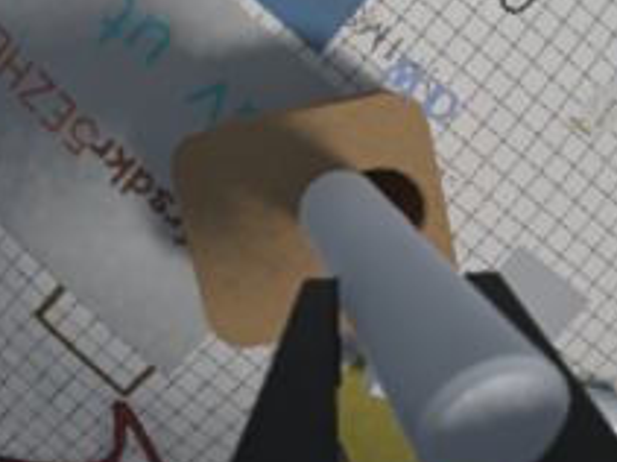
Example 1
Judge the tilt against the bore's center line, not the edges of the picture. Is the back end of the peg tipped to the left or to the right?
right

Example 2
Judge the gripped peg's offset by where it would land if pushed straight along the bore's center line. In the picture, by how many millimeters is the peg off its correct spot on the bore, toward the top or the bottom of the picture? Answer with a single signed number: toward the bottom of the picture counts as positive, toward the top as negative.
-2.6 mm

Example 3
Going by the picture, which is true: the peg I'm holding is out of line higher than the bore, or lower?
higher

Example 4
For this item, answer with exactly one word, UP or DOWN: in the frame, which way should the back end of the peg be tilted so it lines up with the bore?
UP

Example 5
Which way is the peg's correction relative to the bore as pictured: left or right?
Right

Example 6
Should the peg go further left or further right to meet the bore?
right

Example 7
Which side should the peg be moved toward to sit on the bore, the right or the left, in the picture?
right
